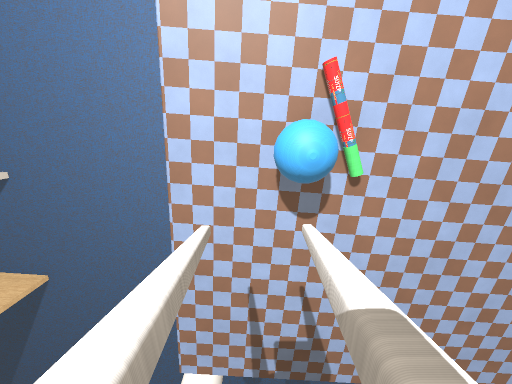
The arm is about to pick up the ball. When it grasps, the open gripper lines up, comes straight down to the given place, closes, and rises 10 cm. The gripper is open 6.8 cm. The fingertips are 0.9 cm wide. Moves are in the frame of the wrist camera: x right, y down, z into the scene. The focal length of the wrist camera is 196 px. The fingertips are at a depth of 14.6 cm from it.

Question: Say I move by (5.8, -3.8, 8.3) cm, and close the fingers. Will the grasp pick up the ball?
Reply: No

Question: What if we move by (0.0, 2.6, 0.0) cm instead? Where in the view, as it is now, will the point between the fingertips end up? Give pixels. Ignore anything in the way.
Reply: (256, 264)

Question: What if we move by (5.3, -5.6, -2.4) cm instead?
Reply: (341, 146)
